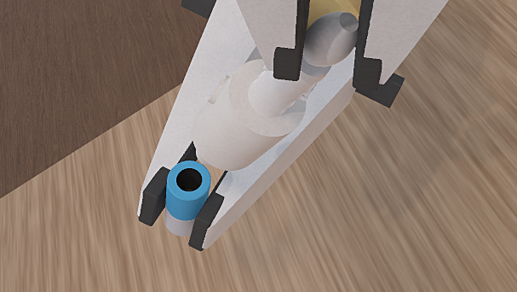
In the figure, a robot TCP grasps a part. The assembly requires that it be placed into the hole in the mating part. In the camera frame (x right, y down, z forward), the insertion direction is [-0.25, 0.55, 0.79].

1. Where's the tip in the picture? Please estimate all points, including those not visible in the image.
(208, 153)
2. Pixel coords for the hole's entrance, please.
(189, 179)
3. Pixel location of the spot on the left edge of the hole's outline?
(176, 178)
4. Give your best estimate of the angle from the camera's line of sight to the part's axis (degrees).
26°
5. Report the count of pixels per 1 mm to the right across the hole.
3.1
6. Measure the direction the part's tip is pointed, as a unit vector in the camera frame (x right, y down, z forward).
[-0.50, 0.42, 0.76]
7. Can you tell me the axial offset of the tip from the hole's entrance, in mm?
22.2 mm
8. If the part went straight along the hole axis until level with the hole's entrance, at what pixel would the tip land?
(203, 182)
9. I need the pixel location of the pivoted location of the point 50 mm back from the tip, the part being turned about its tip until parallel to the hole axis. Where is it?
(222, 67)
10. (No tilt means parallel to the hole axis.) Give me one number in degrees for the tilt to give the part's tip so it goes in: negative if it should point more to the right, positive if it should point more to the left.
-15°
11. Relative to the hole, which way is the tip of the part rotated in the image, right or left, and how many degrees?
Left, 15 degrees
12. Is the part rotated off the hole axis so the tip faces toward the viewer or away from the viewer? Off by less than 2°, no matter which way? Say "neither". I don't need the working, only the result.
Away
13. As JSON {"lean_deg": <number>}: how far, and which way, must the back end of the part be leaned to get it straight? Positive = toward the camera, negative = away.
{"lean_deg": -6}
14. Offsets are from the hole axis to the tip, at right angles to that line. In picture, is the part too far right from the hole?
Yes
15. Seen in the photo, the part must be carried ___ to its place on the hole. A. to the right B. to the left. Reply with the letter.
B
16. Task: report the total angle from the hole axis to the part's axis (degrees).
16°
